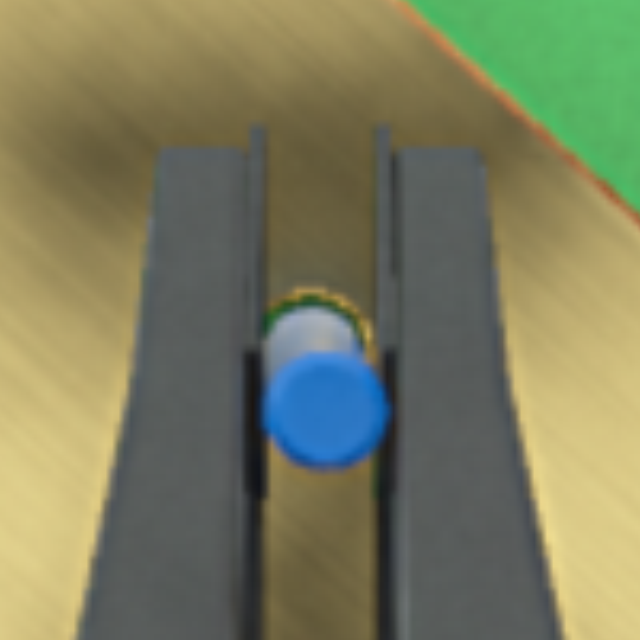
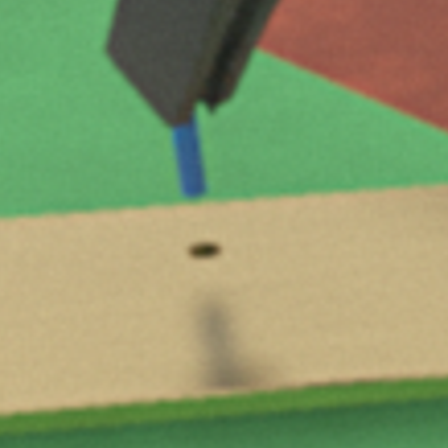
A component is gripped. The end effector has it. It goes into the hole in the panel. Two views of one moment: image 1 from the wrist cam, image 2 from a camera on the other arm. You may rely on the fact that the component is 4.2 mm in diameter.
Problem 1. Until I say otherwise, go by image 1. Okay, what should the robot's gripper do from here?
It's lined up and straight, so push it straight in.
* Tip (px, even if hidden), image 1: [312, 355]
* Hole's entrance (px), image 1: [310, 353]
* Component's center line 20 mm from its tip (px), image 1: [318, 380]
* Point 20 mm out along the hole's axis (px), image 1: [312, 376]
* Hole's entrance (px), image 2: [204, 249]
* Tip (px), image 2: [194, 193]
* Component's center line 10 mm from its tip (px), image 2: [186, 135]
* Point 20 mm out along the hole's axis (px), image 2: [187, 136]
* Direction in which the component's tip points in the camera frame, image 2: [0.02, 0.76, 0.65]
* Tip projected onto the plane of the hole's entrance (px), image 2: [203, 249]
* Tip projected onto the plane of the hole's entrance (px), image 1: [311, 345]

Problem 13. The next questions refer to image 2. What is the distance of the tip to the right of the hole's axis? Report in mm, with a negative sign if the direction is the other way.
-0.2
